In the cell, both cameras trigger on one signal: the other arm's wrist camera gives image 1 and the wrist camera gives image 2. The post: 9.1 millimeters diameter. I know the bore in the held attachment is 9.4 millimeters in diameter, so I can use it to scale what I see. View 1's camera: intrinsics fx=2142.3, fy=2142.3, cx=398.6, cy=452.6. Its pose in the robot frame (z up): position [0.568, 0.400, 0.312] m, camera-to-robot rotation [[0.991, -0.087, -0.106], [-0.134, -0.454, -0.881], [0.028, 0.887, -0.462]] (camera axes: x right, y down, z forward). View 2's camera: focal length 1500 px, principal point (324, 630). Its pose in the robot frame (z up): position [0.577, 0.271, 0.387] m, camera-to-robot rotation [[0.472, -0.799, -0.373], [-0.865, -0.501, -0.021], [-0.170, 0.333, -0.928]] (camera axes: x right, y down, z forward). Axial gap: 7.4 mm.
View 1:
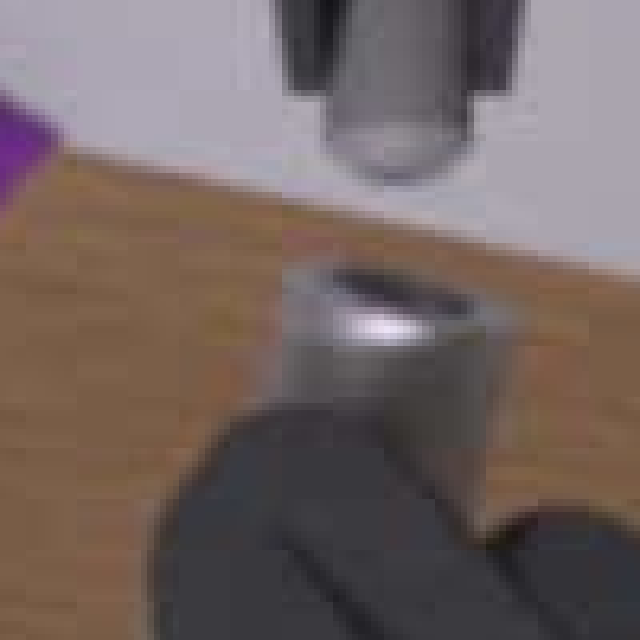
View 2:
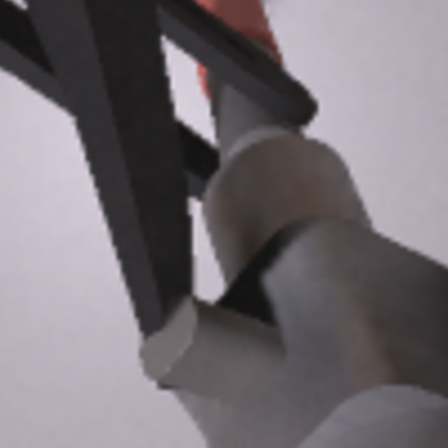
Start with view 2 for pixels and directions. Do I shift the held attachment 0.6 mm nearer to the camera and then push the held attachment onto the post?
Not yet. That move goes the wrong way. Tilt the held attachment's tail end 4° to the left and 25° nearer to the camera, pivoting on its leading end. Shift the held attachment 0.6 mm further from the camera. Then push it straight on.

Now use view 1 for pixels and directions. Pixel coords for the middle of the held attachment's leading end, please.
(405, 292)

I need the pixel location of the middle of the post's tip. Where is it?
(399, 173)

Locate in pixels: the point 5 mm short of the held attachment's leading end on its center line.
(387, 371)

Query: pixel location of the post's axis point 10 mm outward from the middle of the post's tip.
(399, 337)

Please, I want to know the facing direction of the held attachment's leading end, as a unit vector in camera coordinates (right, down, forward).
[0.22, -0.94, -0.27]

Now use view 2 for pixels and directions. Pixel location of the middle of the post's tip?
(271, 179)

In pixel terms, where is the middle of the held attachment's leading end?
(276, 197)

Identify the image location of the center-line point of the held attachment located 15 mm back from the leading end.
(320, 310)

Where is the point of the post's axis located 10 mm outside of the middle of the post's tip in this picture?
(280, 212)

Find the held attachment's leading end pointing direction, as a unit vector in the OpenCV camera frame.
[-0.27, -0.81, 0.51]

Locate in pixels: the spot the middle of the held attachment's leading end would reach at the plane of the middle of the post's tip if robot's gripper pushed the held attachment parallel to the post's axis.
(269, 174)

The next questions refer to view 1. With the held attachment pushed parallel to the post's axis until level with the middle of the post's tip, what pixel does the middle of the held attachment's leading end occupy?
(405, 172)

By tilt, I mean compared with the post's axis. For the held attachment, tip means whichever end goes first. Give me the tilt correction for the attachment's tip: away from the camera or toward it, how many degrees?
Away from the camera, 22°
